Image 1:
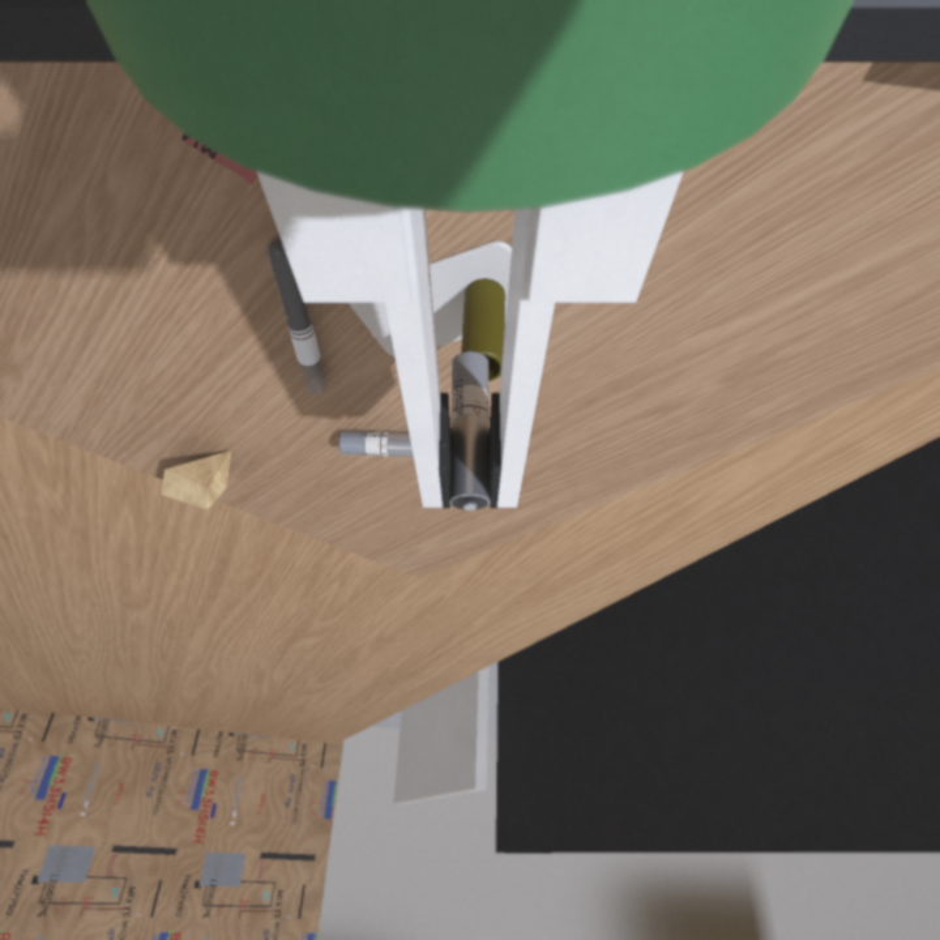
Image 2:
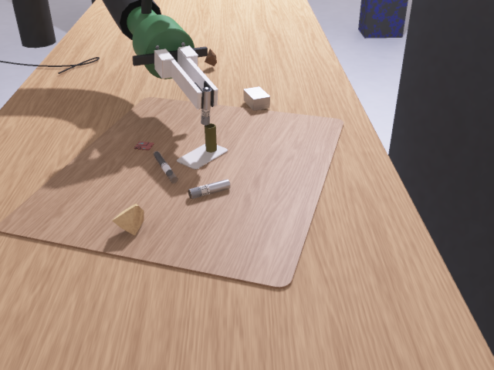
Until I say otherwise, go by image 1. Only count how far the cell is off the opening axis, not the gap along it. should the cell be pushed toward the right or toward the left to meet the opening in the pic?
toward the right
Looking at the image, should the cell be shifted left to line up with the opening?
No
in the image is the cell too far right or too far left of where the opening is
too far left
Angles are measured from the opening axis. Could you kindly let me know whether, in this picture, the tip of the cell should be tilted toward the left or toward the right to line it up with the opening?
The tip should be tilted toward the right.
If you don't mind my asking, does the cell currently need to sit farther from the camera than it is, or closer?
farther
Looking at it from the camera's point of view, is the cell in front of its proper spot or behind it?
front
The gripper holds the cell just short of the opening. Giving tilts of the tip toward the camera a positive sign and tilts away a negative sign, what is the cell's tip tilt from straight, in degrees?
+8°
